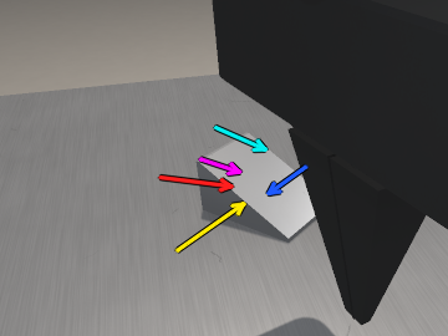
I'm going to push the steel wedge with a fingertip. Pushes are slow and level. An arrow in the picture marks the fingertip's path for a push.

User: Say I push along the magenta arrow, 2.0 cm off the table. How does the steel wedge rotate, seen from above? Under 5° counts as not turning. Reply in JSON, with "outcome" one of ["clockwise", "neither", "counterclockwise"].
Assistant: {"outcome": "neither"}
